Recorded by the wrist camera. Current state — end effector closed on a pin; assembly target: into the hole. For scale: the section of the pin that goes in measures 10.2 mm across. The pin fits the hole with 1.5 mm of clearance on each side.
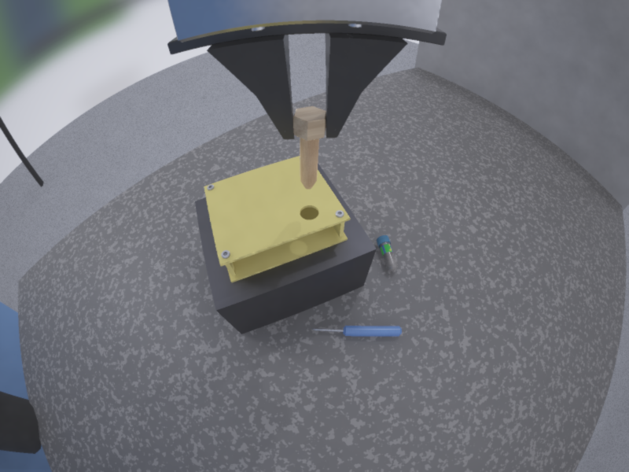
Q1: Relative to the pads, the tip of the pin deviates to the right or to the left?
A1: left
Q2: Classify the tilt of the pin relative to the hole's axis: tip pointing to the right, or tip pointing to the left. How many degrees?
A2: left, 3°
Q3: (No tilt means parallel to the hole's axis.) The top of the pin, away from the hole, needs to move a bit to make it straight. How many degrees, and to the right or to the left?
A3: 3° to the left
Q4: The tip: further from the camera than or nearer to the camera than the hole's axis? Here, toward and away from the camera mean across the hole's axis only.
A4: further
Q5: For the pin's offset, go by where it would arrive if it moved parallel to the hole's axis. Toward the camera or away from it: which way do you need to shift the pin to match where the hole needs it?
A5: Toward
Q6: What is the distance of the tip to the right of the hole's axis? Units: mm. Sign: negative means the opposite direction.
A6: 0
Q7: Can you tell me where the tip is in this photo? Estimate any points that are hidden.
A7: (308, 186)
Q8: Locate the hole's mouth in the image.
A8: (309, 212)
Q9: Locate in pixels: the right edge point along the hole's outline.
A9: (318, 211)
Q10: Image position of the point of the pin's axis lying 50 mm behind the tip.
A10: (310, 116)
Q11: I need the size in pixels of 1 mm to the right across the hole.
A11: 1.5
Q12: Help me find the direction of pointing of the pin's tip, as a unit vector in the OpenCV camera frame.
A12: [-0.04, 0.58, 0.82]
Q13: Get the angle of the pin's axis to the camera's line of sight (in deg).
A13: 46°
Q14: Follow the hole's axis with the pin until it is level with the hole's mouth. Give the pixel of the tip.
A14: (309, 209)
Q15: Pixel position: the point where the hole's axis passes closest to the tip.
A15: (308, 189)
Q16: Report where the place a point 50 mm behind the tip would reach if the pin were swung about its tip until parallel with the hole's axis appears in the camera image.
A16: (304, 116)
